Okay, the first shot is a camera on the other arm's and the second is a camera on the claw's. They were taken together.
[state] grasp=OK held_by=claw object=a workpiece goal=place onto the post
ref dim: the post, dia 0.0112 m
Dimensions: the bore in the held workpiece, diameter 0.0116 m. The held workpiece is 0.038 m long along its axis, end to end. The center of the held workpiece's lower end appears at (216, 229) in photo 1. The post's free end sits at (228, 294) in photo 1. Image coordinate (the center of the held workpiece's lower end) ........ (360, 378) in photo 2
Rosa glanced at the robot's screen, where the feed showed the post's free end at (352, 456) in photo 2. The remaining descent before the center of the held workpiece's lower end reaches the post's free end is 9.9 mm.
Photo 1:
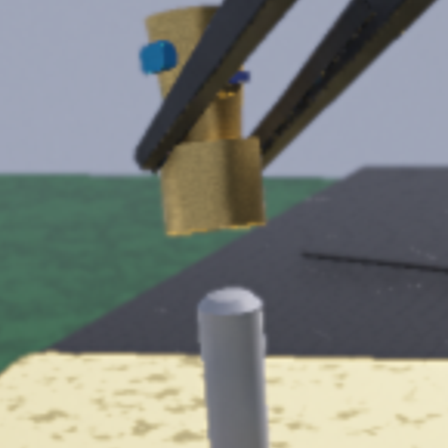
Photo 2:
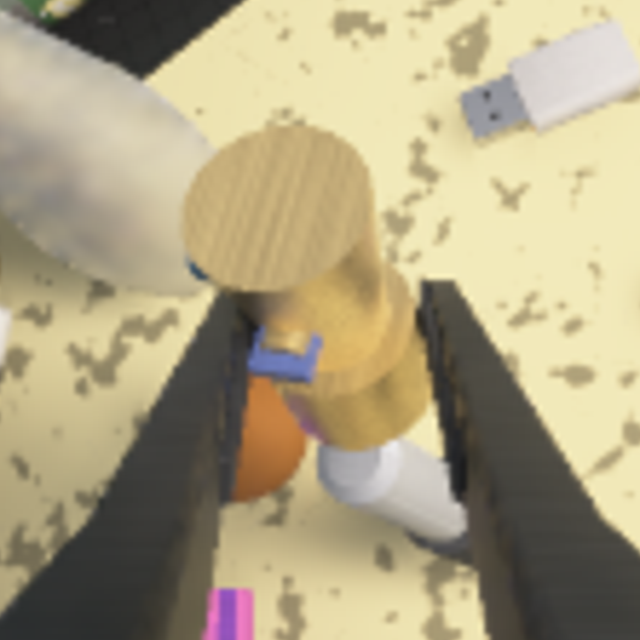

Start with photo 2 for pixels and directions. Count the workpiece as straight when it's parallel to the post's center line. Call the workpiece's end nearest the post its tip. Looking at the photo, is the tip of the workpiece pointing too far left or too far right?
It's pointing too far left.
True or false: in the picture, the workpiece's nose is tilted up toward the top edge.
False
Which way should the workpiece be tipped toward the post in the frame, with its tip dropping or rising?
rising
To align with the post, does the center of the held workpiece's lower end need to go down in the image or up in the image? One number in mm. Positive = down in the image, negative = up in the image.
7.0
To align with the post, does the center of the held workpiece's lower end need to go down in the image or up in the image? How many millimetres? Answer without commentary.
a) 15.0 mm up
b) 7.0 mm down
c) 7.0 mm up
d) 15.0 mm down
b
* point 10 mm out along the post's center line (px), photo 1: (224, 239)
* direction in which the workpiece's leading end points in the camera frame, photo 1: [0.10, 0.99, 0.05]
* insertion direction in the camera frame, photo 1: [0.10, 0.96, 0.27]
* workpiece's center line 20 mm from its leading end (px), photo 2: (321, 298)
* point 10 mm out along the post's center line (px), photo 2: (323, 441)
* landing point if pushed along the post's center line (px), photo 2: (387, 397)
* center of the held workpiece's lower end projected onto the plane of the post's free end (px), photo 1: (220, 282)
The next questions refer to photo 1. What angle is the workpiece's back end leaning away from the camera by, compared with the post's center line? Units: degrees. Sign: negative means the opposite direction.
12.8
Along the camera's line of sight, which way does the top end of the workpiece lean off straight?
Away from the camera
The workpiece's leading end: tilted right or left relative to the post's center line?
right
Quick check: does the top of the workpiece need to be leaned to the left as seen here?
No.
